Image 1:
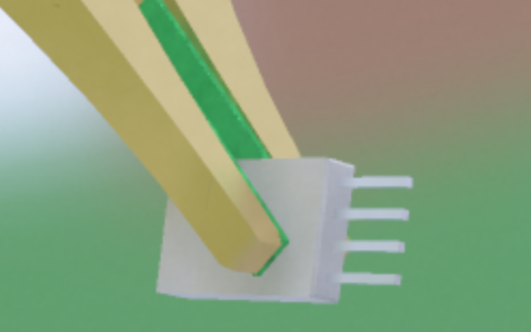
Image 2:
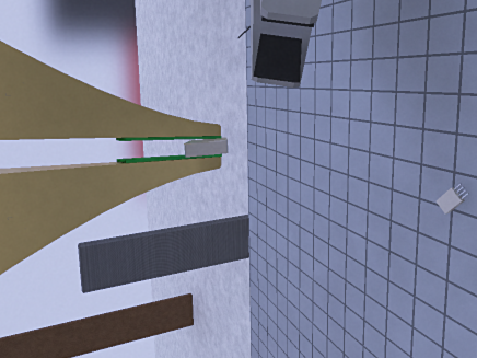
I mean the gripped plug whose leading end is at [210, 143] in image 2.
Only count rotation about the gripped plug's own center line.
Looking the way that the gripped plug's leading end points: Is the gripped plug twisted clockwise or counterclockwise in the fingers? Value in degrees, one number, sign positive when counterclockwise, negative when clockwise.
4.8
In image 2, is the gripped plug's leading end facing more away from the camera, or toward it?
away
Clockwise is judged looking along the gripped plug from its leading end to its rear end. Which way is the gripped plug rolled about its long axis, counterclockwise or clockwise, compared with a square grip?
clockwise
